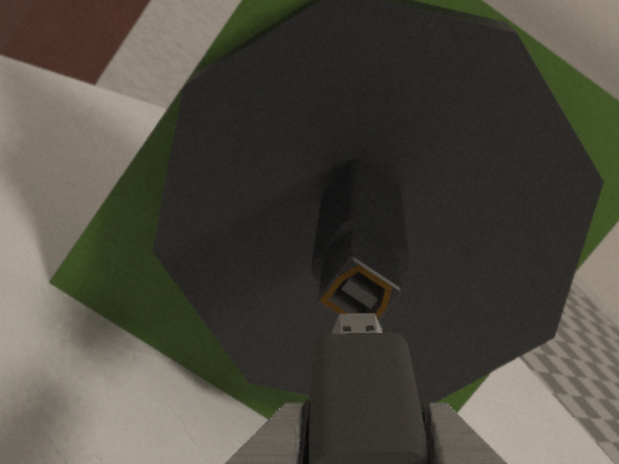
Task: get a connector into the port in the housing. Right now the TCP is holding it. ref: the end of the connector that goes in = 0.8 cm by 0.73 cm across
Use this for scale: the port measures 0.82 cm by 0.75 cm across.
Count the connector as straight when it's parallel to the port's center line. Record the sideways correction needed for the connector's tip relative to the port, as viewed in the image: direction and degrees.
Right, 3°

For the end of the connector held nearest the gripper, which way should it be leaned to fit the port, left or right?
left

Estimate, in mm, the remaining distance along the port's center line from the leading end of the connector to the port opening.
12.4 mm

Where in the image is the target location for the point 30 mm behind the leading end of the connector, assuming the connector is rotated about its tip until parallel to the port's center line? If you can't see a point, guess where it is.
x=354, y=448

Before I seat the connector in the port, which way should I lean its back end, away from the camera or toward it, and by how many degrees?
Away from the camera, by 2 degrees.

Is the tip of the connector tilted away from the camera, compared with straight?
Yes

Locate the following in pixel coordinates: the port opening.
x=359, y=296

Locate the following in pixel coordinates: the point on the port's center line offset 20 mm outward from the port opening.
x=358, y=355

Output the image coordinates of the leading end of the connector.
x=357, y=333

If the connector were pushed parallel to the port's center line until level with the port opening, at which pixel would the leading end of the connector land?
x=357, y=299

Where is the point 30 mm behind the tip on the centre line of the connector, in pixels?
x=365, y=439

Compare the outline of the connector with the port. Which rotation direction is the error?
Counterclockwise

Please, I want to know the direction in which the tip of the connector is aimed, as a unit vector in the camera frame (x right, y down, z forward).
[-0.05, -0.20, 0.98]

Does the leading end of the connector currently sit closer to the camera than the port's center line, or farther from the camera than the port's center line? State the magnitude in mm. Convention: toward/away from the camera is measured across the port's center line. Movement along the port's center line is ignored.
farther, 0.5 mm
